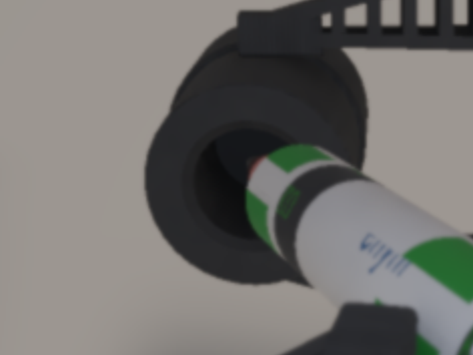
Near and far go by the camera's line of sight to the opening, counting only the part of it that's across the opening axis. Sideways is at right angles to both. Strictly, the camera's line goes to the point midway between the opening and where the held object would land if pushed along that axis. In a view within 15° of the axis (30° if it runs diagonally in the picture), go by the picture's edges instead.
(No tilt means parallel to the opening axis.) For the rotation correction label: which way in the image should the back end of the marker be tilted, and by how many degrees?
Left, 15.4°
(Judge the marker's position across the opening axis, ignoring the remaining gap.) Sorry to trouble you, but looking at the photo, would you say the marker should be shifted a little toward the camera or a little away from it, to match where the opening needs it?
away
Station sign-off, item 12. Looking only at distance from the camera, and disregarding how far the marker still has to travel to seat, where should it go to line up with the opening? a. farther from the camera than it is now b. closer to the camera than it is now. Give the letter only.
a
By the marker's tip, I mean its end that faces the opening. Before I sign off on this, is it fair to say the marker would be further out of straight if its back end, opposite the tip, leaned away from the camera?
No
